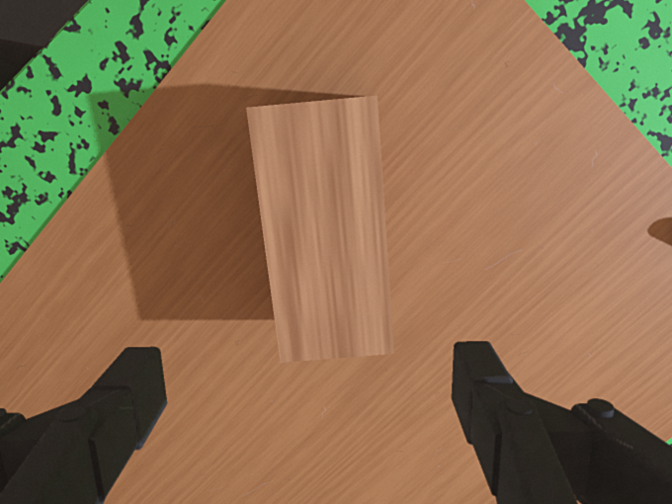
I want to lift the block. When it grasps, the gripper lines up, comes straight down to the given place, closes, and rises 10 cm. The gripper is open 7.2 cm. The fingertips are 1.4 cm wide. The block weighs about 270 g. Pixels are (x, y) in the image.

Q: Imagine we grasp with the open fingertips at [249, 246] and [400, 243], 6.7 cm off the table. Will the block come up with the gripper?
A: No.
